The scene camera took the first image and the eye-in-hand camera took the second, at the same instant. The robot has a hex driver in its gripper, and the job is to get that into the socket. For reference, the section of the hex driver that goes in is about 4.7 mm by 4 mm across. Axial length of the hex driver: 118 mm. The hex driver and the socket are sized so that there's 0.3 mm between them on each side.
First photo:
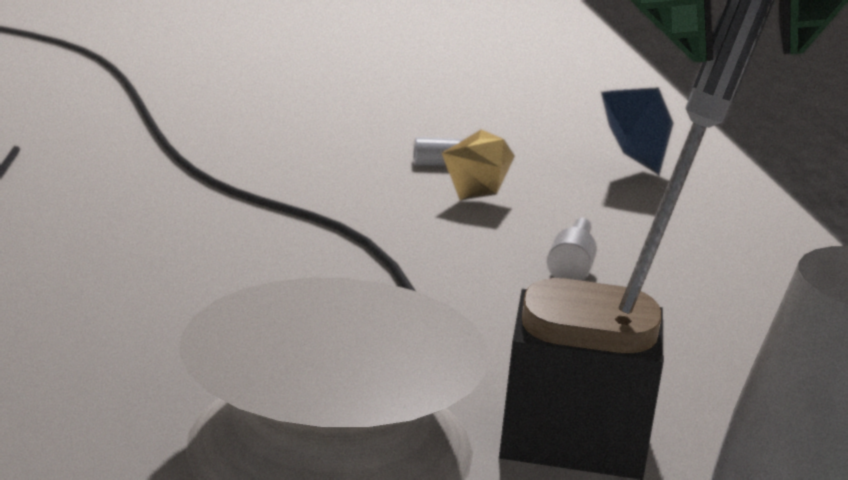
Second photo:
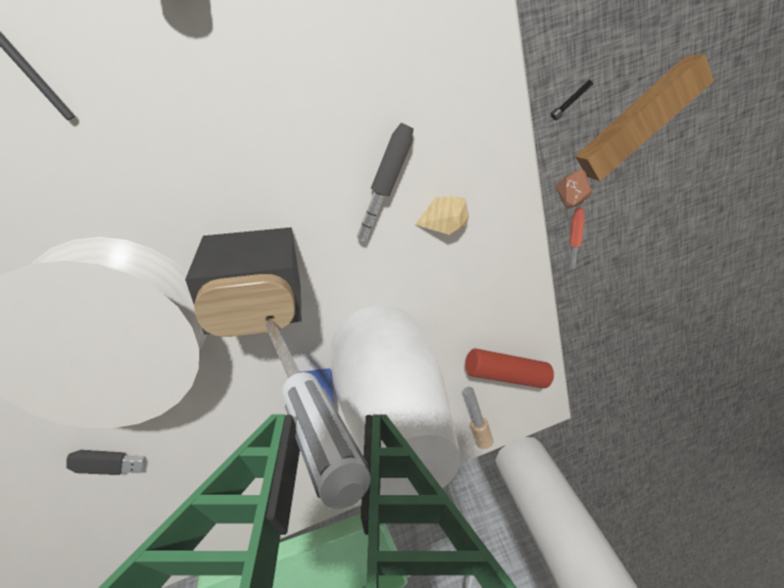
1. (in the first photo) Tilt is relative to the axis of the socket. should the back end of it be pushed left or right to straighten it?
left

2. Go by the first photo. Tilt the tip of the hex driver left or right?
Right

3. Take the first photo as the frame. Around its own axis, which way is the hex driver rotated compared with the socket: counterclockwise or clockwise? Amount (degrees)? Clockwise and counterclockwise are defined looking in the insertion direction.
Unclear from this view: probably between 18 deg clockwise and 13 deg counterclockwise. A closer look or another angle would help.

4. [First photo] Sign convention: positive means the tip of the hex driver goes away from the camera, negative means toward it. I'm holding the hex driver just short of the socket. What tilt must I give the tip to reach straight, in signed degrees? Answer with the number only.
16
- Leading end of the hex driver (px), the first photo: (624, 311)
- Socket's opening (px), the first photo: (623, 320)
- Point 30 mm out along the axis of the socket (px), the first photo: (636, 239)
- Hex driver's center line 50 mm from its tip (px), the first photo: (682, 167)
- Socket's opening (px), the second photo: (270, 319)
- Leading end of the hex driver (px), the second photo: (270, 323)
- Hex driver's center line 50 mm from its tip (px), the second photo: (290, 367)
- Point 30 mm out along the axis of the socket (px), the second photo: (268, 361)
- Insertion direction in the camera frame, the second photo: [-0.21, -0.54, 0.81]
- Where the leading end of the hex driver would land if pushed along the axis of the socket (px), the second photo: (270, 319)
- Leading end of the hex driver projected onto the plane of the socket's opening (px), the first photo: (623, 320)

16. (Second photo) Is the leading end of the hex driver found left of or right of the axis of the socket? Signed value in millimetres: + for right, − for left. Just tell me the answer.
0
